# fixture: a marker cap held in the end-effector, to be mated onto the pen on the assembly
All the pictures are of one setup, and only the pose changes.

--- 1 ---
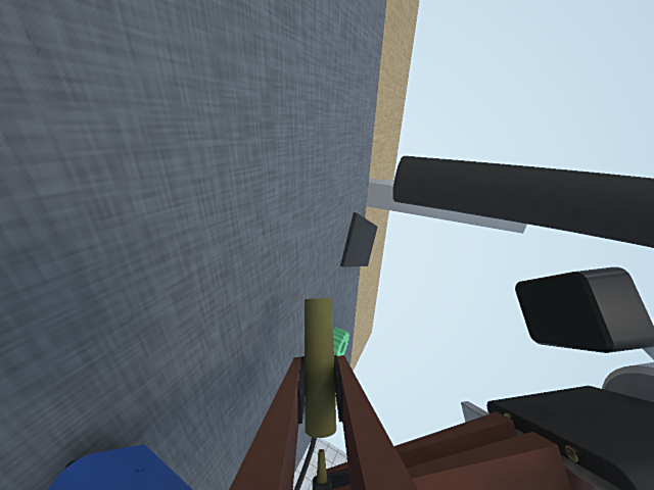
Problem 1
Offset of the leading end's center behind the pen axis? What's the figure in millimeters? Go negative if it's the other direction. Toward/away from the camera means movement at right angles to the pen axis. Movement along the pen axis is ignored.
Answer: -0.2

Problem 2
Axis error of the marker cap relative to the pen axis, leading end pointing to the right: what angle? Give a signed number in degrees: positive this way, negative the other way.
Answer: 0.1
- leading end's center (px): (320, 430)
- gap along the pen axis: 7.6 mm

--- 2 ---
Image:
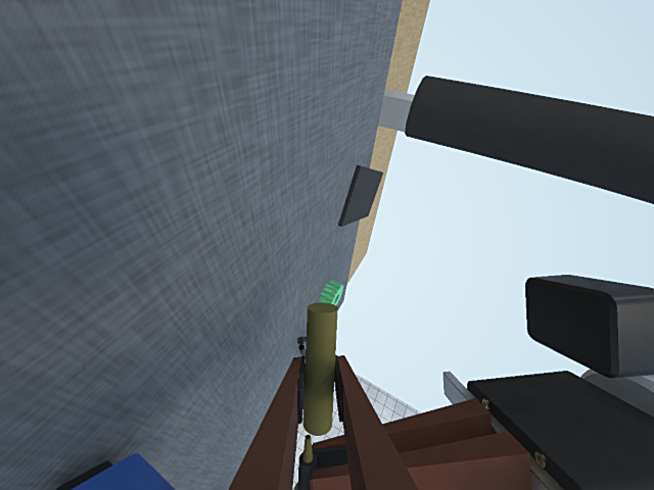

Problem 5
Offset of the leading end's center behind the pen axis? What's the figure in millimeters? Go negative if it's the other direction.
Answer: 2.0

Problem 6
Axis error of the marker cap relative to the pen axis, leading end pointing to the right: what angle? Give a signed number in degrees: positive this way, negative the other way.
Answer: -1.8
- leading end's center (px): (317, 423)
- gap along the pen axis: 4.7 mm

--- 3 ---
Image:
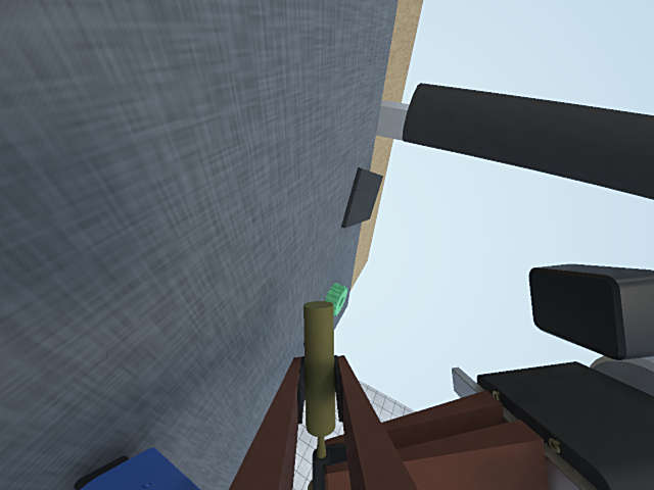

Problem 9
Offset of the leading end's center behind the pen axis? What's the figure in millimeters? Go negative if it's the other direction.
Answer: 0.0

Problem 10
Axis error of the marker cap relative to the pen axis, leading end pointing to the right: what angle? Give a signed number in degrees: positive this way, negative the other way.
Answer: 0.0
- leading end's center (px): (320, 426)
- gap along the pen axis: 2.7 mm

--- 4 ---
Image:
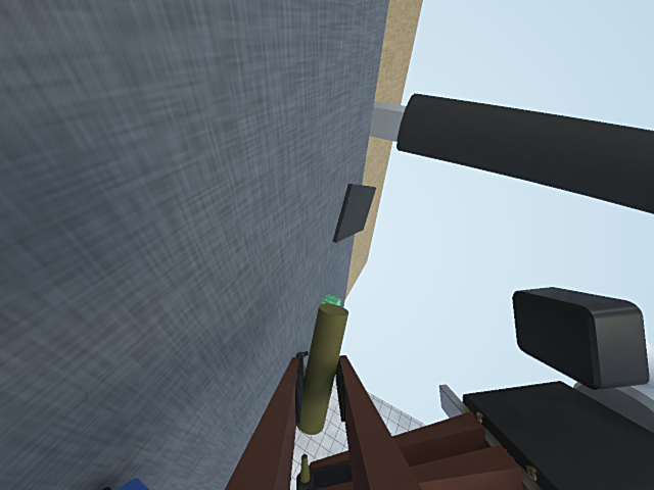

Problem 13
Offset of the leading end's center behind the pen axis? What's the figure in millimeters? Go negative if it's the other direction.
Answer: 0.1

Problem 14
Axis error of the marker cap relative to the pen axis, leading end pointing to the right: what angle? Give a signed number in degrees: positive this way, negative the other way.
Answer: -12.0
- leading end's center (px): (309, 422)
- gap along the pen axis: 16.0 mm

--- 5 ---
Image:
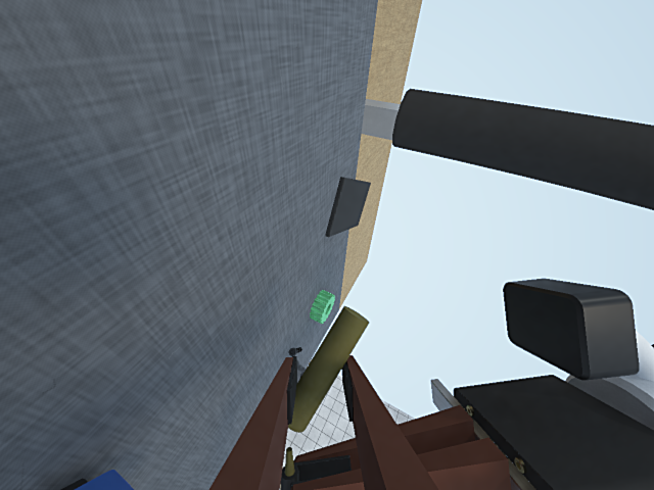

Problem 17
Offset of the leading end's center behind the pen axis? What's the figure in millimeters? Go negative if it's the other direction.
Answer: -0.8

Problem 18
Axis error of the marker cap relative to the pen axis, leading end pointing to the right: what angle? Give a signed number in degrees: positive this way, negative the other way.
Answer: -32.3
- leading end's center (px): (293, 419)
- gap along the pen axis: 14.4 mm

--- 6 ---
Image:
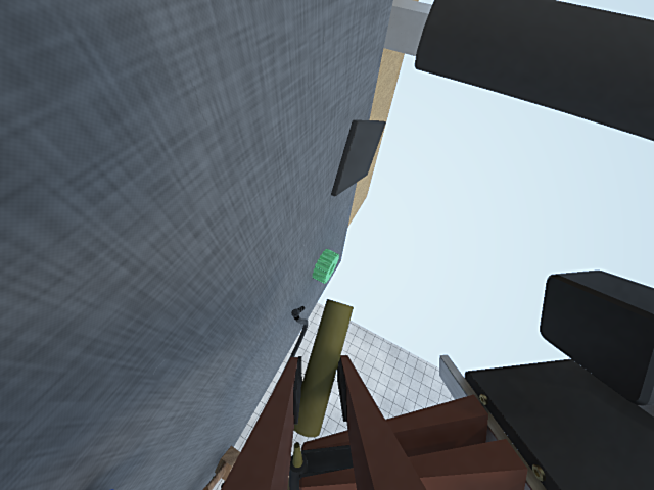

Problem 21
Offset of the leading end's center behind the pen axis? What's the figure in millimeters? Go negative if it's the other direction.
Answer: 0.6

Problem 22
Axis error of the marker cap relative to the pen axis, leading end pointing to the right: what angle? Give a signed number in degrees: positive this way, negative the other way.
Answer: -21.1
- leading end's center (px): (304, 428)
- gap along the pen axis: 8.5 mm
